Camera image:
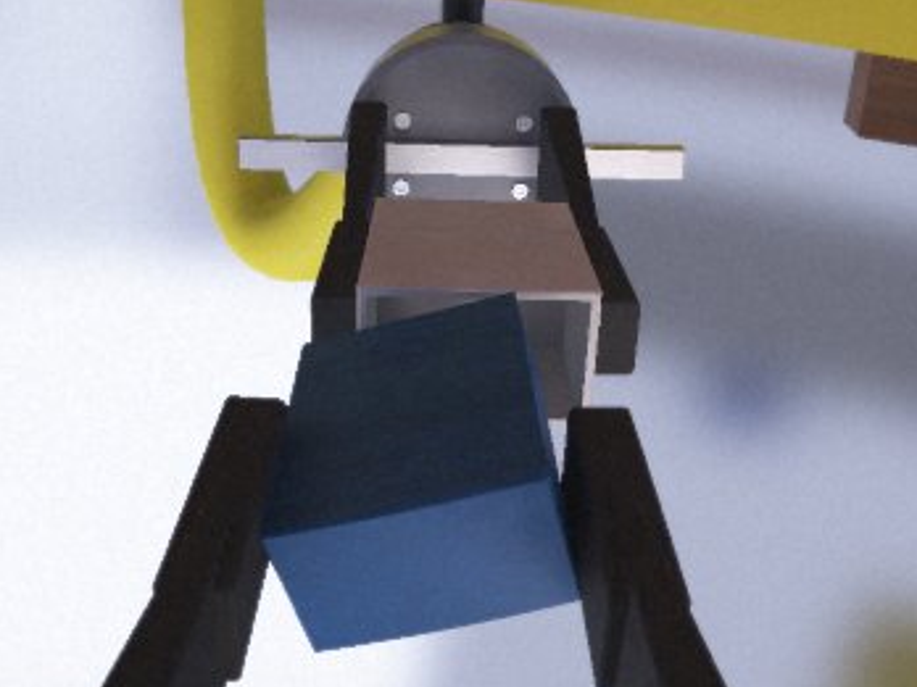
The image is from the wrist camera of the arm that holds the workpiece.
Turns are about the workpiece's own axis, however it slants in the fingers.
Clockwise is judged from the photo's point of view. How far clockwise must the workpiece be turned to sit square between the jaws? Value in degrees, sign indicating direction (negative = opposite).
17
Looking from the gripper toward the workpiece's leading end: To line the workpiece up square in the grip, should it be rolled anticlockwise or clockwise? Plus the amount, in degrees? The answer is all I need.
clockwise, 17 deg
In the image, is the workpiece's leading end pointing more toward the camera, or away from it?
away
